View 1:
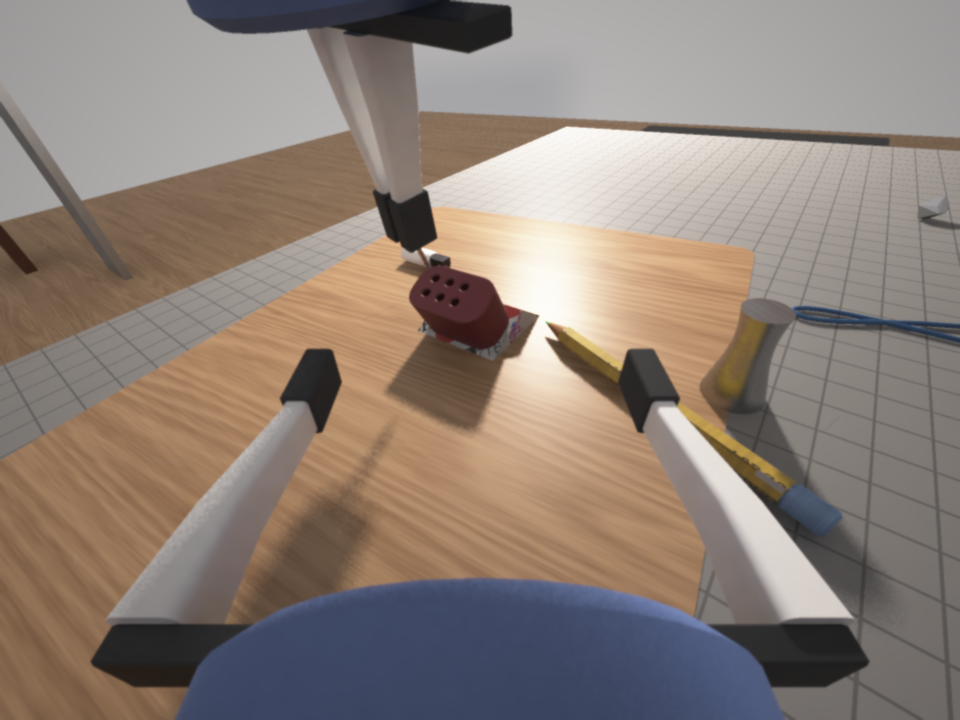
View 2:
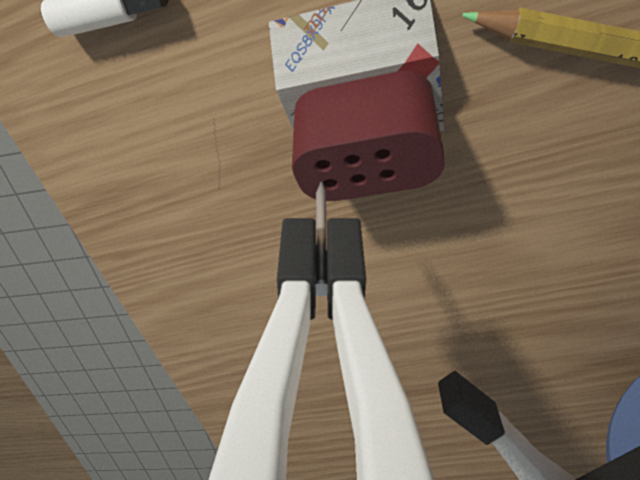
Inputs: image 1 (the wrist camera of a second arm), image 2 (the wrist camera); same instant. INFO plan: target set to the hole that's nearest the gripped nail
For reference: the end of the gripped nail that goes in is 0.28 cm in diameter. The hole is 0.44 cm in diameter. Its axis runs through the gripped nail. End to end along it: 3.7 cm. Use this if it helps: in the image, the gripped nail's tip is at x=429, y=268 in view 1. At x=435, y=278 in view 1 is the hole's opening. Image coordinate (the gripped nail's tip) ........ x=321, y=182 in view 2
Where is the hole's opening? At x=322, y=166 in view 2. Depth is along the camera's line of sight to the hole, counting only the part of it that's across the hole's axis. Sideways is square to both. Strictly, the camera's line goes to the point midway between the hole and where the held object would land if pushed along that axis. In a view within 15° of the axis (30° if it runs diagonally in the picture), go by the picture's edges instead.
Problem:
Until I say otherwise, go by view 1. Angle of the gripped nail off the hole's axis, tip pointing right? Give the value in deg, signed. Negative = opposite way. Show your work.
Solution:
Tip at x=429, y=268
10 mm back along its center line: x=421, y=254
If it were straight, that would be at x=420, y=255
The difference has a component of 1.4 px right
At about 2.12 px/mm, that's 1.4 / 2.12 = 0.7 mm
Its rear end leans asin(0.7 / 10) = 4° that way, so its tip points left
Final answer: -4

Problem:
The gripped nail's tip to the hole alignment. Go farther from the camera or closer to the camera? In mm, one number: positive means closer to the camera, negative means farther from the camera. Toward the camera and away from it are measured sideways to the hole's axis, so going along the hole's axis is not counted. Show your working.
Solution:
View 1: tip at x=429, y=268, hole at x=435, y=278
View 2: tip at x=321, y=182, hole at x=322, y=166
Let g be the gap along the axis, d the offset away from view 1's camera, and s the offset to the right in view 1
s ≈ 0.2 mm
In view 1 it looks 5.2 mm out along the axis: 0.72 g + 0.69 d = 5.2
In view 2 it looks -0.5 mm across the axis (right is positive): -0.96 d + 0.27 s = -0.5
Solving: g = 6.7 mm, d = 0.6 mm
Final answer: 0.6
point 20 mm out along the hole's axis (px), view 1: x=417, y=251
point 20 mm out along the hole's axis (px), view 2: x=323, y=220
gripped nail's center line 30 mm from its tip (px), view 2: x=321, y=267
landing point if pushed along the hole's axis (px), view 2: x=321, y=165
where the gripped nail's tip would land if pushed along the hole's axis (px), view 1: x=435, y=277

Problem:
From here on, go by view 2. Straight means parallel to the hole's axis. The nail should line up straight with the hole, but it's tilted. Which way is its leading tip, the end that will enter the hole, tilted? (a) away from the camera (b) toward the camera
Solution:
a

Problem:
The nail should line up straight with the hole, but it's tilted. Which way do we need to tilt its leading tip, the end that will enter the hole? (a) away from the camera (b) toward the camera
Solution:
b

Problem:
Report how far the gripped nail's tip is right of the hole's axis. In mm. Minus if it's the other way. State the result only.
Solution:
-0.5

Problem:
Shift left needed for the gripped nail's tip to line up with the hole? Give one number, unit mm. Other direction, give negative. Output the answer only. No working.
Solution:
-0.5
